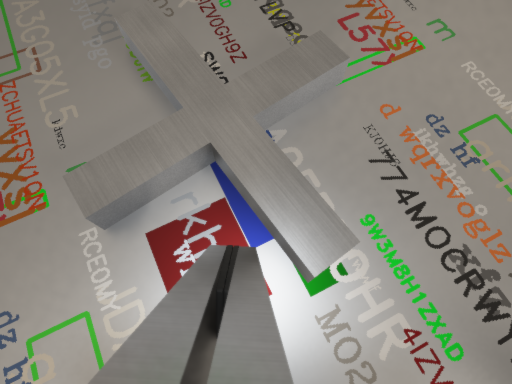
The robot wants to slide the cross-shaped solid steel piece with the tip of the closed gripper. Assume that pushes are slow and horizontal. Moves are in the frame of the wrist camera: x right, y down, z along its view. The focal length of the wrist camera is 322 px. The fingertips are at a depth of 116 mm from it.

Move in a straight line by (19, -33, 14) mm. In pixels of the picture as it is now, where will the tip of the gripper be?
(281, 175)

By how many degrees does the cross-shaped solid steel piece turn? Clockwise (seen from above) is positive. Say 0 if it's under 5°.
-17

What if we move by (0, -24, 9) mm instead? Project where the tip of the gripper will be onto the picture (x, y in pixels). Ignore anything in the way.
(234, 197)
